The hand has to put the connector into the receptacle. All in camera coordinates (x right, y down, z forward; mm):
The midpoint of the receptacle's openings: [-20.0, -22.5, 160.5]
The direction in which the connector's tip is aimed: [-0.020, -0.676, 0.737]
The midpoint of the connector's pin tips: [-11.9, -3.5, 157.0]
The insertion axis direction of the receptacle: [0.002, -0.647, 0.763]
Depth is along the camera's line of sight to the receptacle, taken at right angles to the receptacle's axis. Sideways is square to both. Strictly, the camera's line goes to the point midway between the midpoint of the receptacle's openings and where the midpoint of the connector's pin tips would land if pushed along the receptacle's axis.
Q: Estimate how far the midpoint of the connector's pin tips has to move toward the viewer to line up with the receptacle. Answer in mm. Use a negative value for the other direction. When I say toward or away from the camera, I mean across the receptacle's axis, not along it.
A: 11
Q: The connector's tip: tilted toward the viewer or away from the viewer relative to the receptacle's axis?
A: Toward
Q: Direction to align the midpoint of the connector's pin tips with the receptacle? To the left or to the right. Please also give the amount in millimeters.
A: Left, 10 mm
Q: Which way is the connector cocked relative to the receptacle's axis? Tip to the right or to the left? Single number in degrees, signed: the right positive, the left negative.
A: -2
